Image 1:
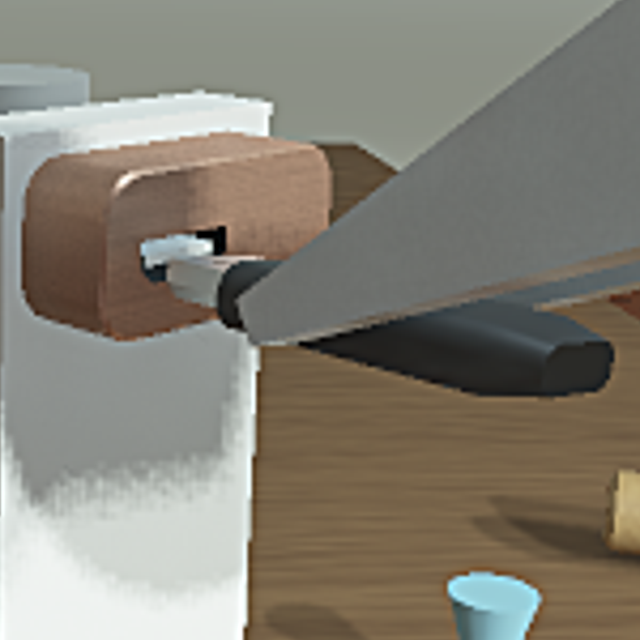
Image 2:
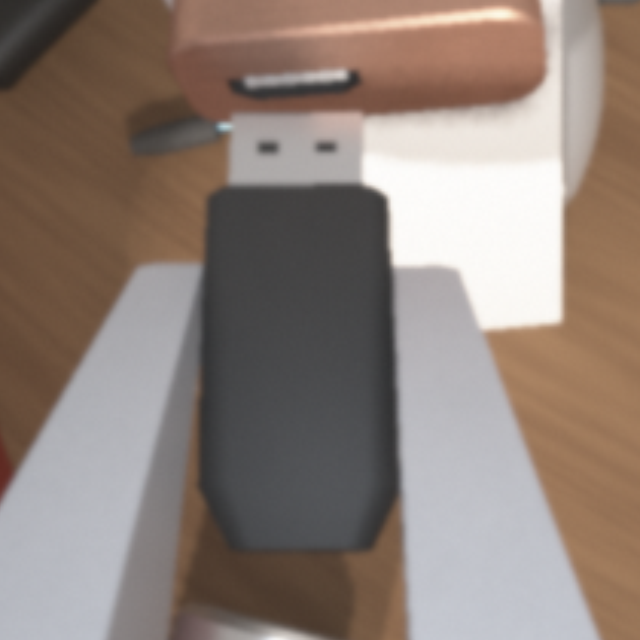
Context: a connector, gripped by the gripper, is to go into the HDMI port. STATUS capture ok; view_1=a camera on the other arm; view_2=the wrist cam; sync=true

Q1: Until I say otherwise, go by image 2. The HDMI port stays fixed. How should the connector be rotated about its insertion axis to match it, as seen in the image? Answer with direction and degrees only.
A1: counterclockwise 8 degrees

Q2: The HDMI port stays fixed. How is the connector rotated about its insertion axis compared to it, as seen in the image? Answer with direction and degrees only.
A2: clockwise 8 degrees

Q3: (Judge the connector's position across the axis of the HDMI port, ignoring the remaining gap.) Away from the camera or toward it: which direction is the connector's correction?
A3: Toward the camera.
